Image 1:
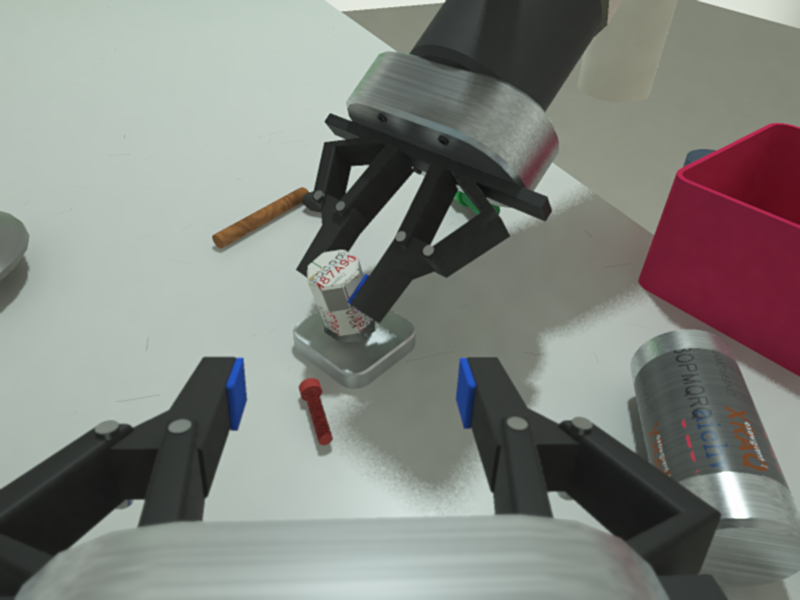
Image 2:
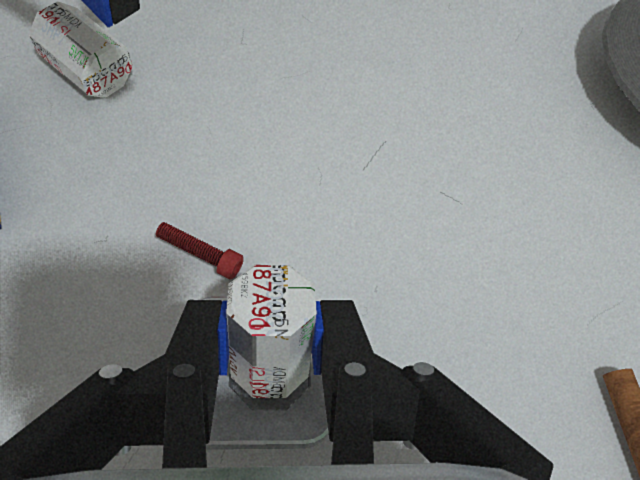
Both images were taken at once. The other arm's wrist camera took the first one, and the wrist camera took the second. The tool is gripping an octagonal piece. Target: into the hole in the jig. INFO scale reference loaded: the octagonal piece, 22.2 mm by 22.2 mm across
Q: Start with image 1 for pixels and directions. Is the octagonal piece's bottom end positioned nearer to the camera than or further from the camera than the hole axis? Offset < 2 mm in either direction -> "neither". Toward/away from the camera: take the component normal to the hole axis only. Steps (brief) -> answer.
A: Image 1: tip at [350, 317], hole at [350, 323]
Image 2: tip at [270, 365], hole at [270, 369]
Let g be the gap along the axis, d the offset away from image 1's camera, and s the offset to the right in image 1
s ≈ 0.1 mm
In image 1 it looks 3.1 mm out along the axis: 0.74 g + 0.67 d = 3.1
In image 2 it looks 1.2 mm out along the axis: 0.28 g - 0.64 d - 0.71 s = 1.2
Solving: g = 4.3 mm, d = -0.1 mm
Answer: neither

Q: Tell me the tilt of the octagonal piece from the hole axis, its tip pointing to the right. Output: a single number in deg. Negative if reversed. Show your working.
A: Tip at [350, 317]
30 mm back along its center line: [334, 273]
If it were straight, that would be at [346, 265]
The difference has a component of 12.9 px to the left
At about 2.34 px/mm, that's 12.9 / 2.34 = 5.5 mm
Its top leans asin(5.5 / 30) = 11° that way, so its tip points to the right
Answer: 11

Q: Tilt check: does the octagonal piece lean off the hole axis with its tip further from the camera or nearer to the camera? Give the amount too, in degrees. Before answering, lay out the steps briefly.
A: Tip at [350, 317]
30 mm back along its center line: [334, 273]
If it were straight, that would be at [346, 265]
The difference has a component of 6.2 px nearer to the camera
At about 1.38 px/mm, that's 6.2 / 1.38 = 4.5 mm
Its top leans asin(4.5 / 30) = 9° that way, so its tip points further from the camera
Answer: further, 9°

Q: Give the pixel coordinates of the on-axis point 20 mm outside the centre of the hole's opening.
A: [348, 290]

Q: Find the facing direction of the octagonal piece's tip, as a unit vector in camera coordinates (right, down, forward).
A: [0.15, 0.64, 0.75]

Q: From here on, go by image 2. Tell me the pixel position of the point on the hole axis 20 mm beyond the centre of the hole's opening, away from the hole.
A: [270, 348]

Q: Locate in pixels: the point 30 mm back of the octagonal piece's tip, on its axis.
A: [271, 304]

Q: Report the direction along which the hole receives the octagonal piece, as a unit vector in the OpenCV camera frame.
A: [-0.08, 0.48, 0.87]

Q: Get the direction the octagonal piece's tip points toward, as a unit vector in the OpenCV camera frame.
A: [-0.08, 0.67, 0.74]

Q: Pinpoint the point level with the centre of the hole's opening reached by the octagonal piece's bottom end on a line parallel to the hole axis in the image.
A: [269, 369]

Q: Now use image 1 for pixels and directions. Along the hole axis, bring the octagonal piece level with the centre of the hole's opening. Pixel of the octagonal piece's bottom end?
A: [350, 323]
